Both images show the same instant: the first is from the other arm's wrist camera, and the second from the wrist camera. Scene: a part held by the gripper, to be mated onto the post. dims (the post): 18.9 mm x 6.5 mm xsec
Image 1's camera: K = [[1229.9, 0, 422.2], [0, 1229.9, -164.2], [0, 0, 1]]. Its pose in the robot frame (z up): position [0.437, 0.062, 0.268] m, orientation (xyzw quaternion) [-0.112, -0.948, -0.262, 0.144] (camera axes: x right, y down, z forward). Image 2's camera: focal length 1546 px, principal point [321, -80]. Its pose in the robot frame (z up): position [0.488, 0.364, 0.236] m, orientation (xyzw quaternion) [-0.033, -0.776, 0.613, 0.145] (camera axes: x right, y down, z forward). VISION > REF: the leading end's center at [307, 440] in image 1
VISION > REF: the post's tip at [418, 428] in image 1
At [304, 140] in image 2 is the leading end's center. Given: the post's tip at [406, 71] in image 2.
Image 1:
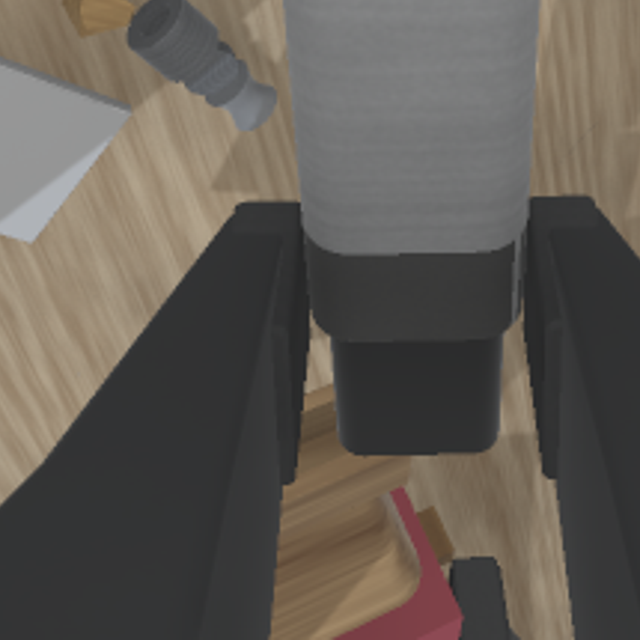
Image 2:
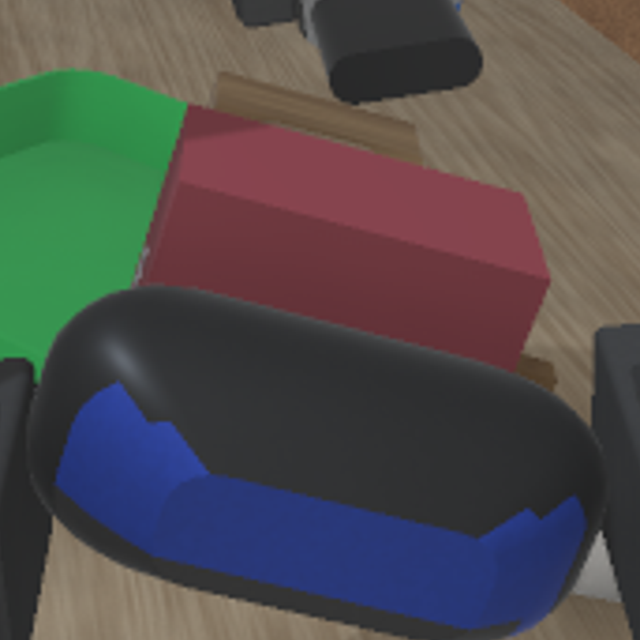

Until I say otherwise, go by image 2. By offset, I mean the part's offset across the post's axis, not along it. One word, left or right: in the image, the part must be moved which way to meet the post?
right

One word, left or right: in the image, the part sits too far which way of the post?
left

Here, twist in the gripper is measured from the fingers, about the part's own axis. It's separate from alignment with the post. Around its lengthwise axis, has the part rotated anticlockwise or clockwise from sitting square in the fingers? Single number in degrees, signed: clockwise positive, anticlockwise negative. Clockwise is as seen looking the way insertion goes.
+20

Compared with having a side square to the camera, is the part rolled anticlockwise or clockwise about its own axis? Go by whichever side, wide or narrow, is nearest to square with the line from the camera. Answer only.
Clockwise

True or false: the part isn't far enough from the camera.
False

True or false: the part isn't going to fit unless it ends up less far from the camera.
True

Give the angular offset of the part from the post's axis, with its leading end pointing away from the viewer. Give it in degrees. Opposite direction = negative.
-1

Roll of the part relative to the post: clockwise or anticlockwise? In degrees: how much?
Clockwise, 25°

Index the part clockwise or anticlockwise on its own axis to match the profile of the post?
Anticlockwise
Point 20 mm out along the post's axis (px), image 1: [419, 521]
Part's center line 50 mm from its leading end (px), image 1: [301, 628]
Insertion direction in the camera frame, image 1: [-0.01, -0.84, -0.54]
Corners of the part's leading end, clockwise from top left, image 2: [218, 68], [418, 123], [387, 210], [190, 157]
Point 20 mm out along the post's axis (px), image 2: [434, 139]
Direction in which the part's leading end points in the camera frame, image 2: [-0.03, -0.32, 0.95]
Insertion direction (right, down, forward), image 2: [-0.10, -0.27, 0.96]
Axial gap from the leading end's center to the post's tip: 7.5 mm
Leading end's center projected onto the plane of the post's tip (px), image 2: [298, 115]
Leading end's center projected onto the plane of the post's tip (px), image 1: [303, 403]

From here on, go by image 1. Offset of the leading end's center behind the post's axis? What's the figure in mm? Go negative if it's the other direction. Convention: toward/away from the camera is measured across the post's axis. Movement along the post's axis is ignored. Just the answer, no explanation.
+4.5

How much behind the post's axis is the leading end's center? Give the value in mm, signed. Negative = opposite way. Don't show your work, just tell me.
+4.5
